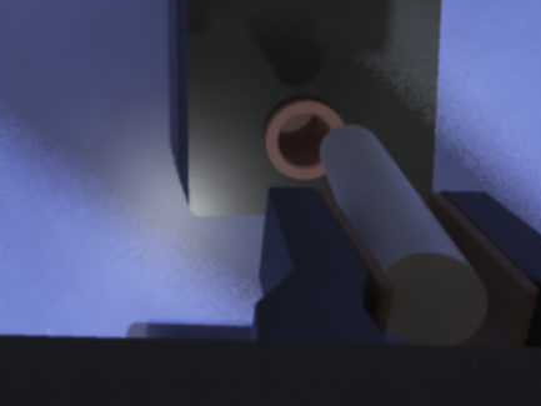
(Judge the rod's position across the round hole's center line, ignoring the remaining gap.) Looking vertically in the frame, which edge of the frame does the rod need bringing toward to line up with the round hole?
The bottom edge
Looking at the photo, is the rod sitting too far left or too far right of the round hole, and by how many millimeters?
Too far right, 1 mm
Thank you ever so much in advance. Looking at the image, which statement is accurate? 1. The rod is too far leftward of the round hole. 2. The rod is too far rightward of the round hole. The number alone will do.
2
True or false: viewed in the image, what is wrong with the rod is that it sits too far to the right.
True
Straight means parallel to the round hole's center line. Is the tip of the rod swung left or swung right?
It's swung right.
